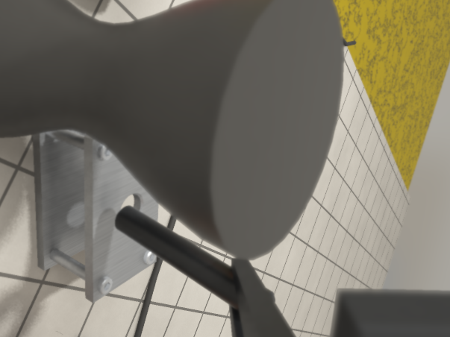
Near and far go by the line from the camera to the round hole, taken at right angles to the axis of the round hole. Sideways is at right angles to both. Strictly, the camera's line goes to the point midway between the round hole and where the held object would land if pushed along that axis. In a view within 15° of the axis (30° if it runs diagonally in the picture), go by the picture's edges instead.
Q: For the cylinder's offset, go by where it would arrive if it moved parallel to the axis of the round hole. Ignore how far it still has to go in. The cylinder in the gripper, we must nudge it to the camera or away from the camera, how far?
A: Away from the camera, 13.5 mm.
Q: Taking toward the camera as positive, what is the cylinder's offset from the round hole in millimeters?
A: 13.5 mm
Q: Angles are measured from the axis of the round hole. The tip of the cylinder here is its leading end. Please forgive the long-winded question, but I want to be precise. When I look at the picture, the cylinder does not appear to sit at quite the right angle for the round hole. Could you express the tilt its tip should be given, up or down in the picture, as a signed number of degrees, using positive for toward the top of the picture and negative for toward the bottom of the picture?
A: -6°
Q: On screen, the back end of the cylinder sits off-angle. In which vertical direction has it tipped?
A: Down
